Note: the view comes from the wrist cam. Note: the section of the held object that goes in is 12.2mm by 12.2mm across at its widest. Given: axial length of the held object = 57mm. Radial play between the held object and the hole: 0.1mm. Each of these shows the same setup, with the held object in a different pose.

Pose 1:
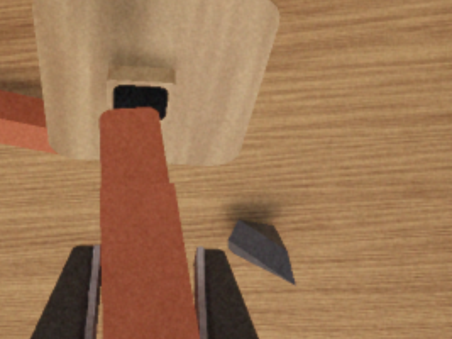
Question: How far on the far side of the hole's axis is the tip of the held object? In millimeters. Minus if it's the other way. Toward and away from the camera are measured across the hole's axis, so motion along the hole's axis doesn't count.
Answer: -3.4
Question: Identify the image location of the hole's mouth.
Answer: (140, 103)

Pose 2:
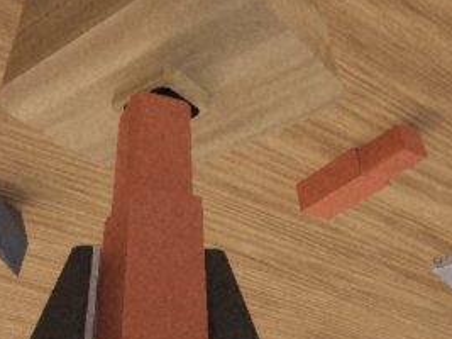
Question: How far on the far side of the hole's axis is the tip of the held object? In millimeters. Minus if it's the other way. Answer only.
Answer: -0.2
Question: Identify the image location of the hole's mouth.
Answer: (161, 110)

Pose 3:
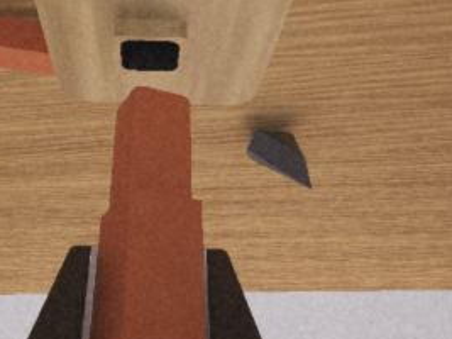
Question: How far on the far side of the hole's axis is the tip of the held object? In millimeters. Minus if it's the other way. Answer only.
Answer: -1.1
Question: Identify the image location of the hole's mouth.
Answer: (149, 56)

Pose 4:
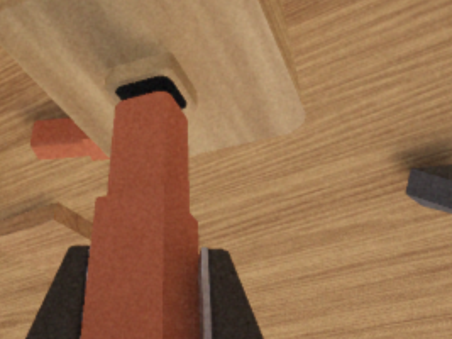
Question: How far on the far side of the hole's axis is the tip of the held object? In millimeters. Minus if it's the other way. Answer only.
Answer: 0.0
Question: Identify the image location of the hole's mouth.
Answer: (151, 98)

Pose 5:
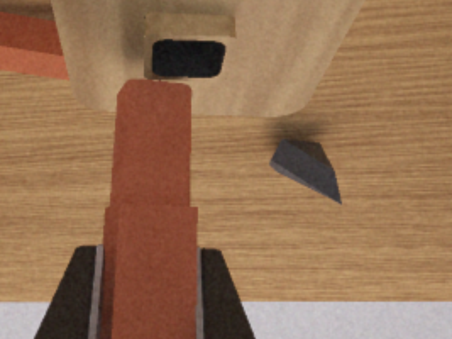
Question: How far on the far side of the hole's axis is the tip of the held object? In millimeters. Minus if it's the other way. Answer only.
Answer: 8.2
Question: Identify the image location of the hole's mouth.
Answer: (187, 59)

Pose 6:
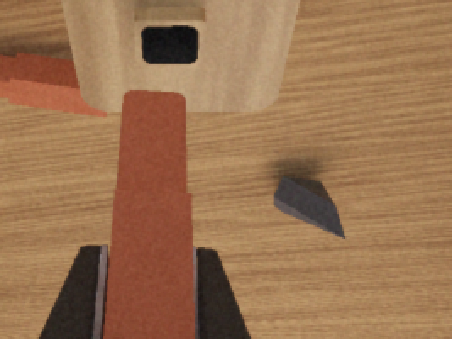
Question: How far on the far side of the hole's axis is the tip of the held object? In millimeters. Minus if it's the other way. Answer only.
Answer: 1.2
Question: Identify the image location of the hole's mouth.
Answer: (170, 46)

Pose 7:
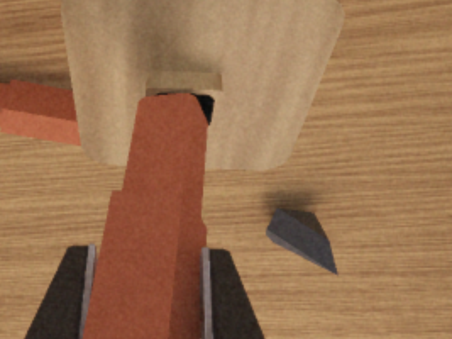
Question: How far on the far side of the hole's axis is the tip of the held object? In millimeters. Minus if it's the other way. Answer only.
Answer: -0.9
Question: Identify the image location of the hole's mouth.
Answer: (182, 111)

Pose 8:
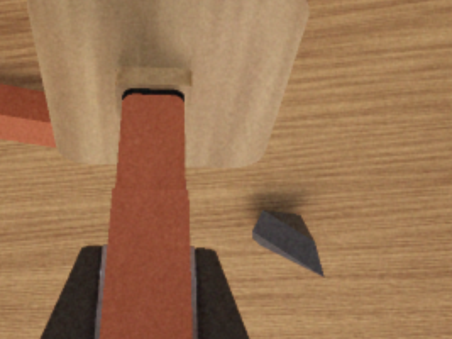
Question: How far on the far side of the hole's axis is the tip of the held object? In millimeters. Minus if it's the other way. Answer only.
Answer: 0.0
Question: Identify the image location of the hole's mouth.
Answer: (153, 107)
